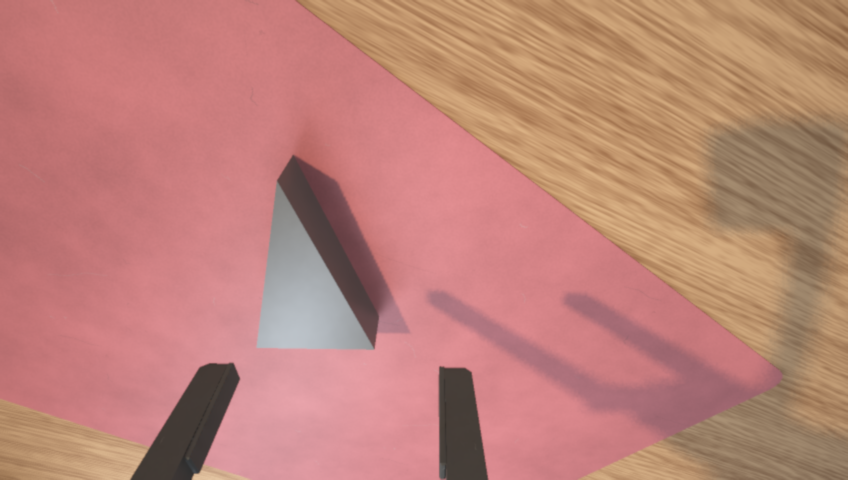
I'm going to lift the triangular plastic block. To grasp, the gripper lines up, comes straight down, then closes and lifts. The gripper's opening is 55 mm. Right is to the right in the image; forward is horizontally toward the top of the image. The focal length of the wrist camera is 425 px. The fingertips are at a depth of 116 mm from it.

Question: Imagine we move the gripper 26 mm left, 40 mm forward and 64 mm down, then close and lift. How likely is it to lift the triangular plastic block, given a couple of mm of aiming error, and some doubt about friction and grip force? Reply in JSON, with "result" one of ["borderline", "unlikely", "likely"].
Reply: {"result": "unlikely"}

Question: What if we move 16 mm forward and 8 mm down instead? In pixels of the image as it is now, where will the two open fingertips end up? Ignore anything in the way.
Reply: (233, 308) and (439, 311)

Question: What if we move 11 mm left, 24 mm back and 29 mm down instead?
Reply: (253, 345) and (405, 348)
